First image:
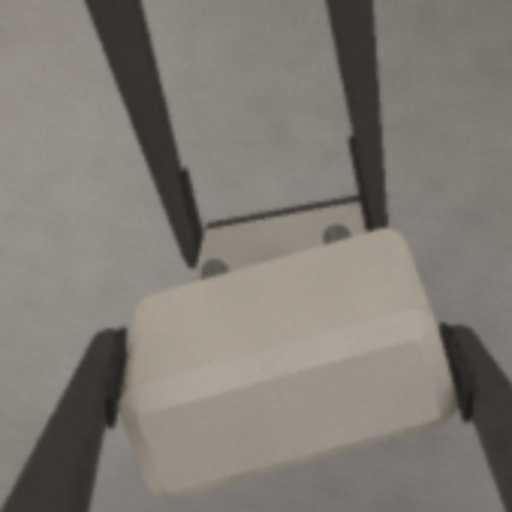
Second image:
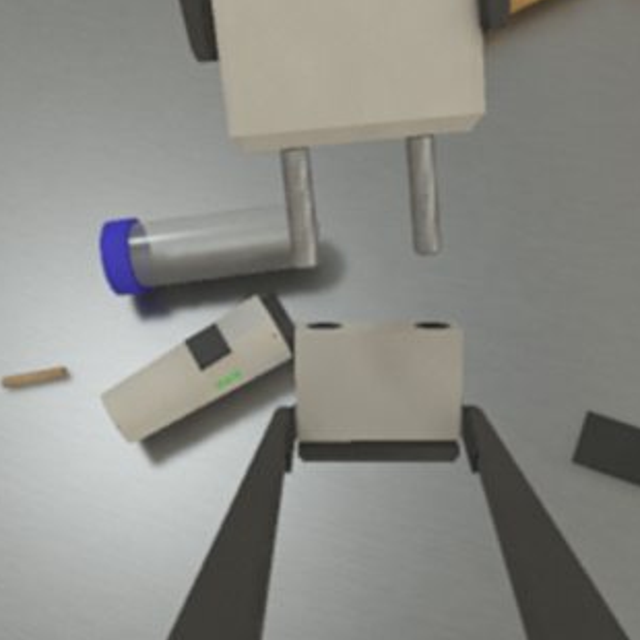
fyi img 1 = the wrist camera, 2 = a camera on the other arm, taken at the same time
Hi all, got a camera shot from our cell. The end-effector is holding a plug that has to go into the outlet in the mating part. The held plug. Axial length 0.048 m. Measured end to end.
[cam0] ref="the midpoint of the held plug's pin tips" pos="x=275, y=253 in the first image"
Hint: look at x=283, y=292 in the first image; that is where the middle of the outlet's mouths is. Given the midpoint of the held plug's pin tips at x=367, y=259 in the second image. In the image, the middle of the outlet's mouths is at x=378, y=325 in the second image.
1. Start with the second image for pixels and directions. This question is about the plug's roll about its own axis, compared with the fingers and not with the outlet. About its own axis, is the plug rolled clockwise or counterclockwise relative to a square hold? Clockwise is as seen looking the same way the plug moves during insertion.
Counterclockwise
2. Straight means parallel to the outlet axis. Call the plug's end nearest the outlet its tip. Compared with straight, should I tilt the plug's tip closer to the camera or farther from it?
Closer to the camera.
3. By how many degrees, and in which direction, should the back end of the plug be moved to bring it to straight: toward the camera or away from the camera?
4°, away from the camera
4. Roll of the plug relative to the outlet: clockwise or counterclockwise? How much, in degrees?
4° counterclockwise
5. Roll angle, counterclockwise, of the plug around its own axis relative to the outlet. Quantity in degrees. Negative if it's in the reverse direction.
4
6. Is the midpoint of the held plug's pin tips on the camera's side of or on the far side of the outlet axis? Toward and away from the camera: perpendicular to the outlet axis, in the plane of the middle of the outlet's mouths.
Camera's side
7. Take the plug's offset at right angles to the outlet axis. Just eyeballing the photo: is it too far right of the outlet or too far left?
It's too far left.
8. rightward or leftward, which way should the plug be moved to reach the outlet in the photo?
rightward
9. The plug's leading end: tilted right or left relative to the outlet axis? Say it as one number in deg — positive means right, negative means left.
5
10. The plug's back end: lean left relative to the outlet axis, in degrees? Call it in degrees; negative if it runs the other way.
5
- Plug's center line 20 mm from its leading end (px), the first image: x=280, y=310
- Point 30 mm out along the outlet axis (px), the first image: x=276, y=395
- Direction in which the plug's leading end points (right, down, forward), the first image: [-0.03, -0.35, 0.94]
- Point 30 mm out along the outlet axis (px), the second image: x=379, y=152
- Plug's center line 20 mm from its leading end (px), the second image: x=355, y=128
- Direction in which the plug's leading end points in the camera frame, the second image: [0.09, 0.97, 0.24]
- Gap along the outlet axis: 13.3 mm
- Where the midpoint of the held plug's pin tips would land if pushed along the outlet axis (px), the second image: x=367, y=343
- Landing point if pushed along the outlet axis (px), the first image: x=278, y=215
